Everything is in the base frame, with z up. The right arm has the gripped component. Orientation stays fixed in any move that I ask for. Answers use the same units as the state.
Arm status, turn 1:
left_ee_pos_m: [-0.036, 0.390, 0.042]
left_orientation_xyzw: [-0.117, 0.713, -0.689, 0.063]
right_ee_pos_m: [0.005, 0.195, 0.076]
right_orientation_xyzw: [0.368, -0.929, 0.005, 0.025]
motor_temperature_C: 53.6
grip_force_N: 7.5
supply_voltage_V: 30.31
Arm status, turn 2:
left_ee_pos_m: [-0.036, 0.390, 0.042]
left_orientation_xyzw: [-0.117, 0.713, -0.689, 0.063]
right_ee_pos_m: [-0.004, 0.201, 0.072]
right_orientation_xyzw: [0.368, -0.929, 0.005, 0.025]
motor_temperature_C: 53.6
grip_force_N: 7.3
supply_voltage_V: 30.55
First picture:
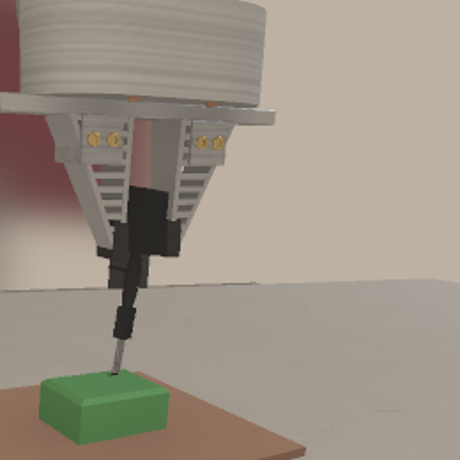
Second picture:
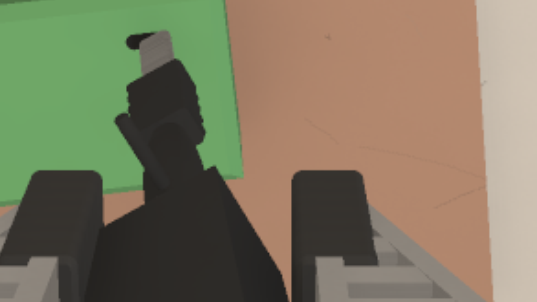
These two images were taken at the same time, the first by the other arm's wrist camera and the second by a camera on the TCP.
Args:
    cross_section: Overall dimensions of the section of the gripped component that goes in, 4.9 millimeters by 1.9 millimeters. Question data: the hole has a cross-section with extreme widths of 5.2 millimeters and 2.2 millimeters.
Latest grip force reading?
7.3 N

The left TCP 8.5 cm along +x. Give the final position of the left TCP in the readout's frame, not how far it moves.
[0.049, 0.390, 0.042]
